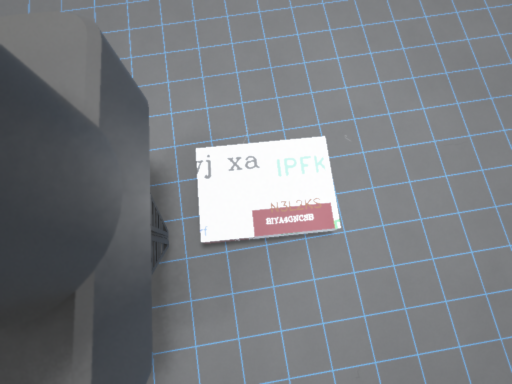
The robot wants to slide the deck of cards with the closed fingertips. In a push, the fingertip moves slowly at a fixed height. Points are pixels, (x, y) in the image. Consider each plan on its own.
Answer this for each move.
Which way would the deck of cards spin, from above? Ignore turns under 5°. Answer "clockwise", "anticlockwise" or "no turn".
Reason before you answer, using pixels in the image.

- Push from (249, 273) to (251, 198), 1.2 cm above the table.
Center of mass: (265, 190)
Looking along the push, its line passes 0.9 cm left of the center of mass.
Pushing on the left turns it clockwise.
Answer: clockwise

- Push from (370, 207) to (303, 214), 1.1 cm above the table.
Center of mass: (265, 190)
Looking along the push, its line passes 1.8 cm left of the center of mass.
Pushing on the left turns it clockwise.
Answer: clockwise

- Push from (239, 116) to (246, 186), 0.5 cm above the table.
Center of mass: (265, 190)
Looking along the push, its line passes 1.2 cm right of the center of mass.
Pushing on the right turns it counterclockwise.
Answer: anticlockwise
